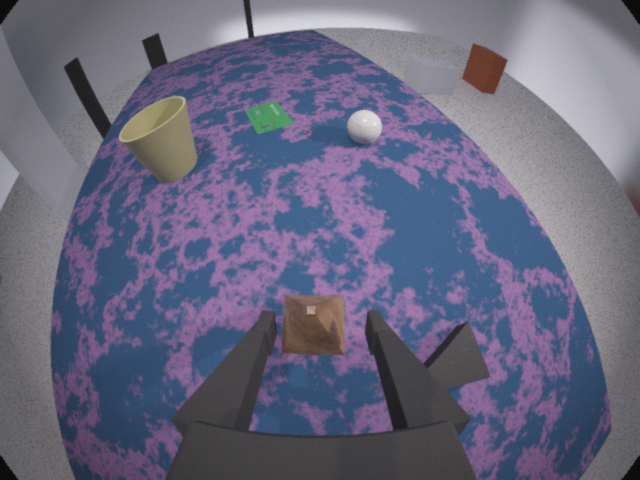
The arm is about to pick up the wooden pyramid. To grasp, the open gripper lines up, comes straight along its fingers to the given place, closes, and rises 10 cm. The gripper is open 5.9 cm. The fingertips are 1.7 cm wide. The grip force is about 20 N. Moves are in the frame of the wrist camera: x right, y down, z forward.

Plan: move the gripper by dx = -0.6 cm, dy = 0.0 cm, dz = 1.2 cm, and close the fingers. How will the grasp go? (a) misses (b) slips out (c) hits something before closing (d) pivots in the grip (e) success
e

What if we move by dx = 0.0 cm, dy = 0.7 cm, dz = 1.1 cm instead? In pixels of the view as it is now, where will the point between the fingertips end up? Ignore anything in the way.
(320, 327)

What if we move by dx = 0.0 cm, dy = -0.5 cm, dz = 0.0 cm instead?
(321, 316)

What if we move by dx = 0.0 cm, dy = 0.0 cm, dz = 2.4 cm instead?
(320, 312)
